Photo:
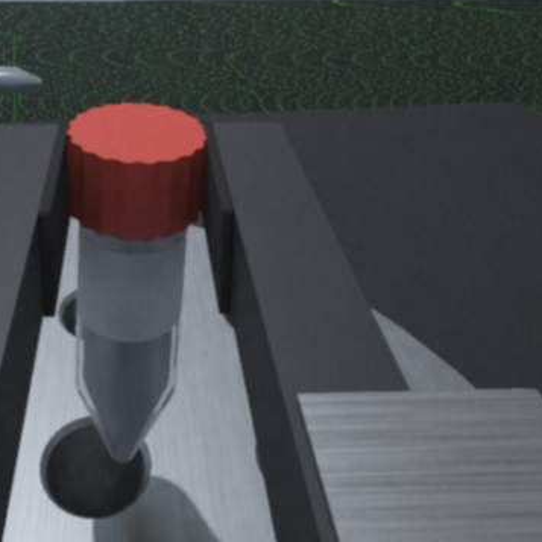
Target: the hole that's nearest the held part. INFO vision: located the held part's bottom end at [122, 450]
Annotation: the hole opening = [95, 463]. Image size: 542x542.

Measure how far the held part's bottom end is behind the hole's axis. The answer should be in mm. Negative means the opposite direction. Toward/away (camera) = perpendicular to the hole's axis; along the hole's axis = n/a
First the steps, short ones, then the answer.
Bottom at [122, 450], hole at [95, 463]
Gap along the axis ≈ 6.3 mm
Pushed straight in, it lands at [121, 476]
Its miss has a component of 13.7 px toward the viewer
Scale that way ≈ 4.65 px/mm
Offset = 13.7 / 4.65 = 2.9 mm
So: -2.9
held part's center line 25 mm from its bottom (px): [127, 342]
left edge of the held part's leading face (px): [110, 450]
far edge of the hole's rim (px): [98, 420]
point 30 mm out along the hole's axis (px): [99, 335]
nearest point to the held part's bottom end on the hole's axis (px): [96, 437]
